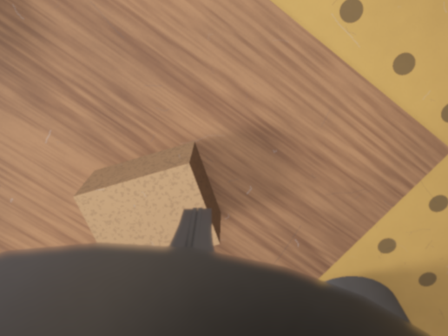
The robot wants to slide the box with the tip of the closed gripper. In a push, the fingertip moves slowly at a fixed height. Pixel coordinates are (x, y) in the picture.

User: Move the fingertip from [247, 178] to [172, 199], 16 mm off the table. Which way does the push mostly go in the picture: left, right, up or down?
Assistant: left

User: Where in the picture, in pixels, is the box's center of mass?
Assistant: [154, 205]

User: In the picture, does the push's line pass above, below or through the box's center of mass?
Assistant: Through it

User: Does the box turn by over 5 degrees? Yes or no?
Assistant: No
